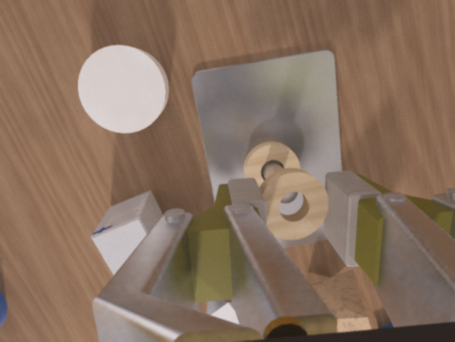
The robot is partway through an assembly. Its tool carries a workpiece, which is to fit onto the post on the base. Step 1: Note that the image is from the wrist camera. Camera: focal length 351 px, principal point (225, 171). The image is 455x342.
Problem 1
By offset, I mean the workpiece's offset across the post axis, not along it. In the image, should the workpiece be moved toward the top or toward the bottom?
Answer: Top
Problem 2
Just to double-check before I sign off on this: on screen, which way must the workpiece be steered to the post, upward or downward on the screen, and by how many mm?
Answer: Upward, 2 mm
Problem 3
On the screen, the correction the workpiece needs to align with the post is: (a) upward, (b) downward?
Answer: (a) upward
